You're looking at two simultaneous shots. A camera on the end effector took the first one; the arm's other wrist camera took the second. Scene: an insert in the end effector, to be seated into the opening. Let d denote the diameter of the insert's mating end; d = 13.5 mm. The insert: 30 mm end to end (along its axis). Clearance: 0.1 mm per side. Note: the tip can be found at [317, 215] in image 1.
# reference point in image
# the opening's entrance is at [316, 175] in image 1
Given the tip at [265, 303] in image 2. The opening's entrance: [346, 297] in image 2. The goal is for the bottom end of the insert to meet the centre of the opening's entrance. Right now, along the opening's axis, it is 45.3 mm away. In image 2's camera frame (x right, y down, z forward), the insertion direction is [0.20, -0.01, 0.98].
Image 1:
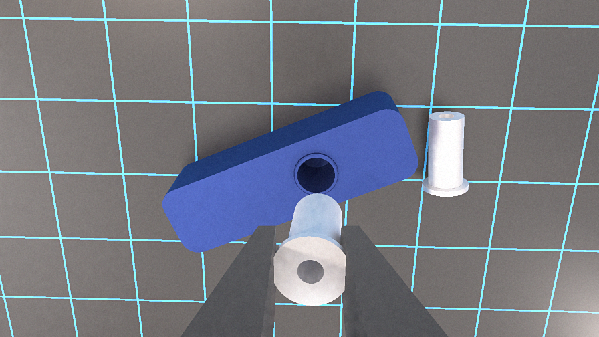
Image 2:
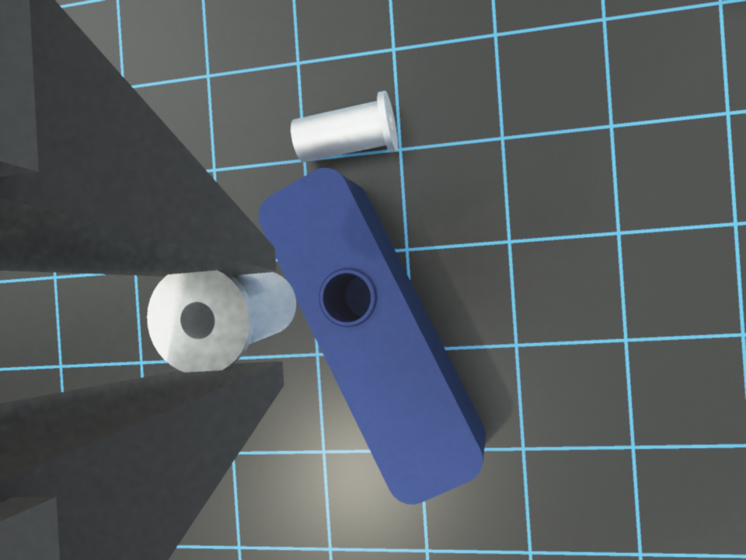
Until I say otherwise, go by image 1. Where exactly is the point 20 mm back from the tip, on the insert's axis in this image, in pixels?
[313, 250]
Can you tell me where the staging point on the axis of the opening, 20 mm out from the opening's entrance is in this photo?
[316, 198]
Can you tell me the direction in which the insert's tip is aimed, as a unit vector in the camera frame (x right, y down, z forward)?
[0.09, -0.35, 0.93]
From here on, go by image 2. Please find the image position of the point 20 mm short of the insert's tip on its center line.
[224, 313]
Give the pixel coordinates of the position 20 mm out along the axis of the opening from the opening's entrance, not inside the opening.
[326, 299]
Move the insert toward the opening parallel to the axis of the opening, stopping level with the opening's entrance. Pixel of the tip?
[325, 297]
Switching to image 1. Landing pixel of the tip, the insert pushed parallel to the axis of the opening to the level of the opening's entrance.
[317, 159]
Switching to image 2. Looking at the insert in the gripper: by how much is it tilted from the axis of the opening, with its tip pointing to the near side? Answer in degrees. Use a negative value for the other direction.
+0.7
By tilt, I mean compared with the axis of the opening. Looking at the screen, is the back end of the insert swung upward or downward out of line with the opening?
downward
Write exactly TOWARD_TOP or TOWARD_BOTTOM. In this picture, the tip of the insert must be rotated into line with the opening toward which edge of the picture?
TOWARD_BOTTOM
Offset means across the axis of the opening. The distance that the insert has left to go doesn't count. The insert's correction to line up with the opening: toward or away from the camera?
Toward
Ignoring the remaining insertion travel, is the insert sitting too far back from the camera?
Yes.
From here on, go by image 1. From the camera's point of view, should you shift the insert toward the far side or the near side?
The far side
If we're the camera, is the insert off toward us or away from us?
toward us
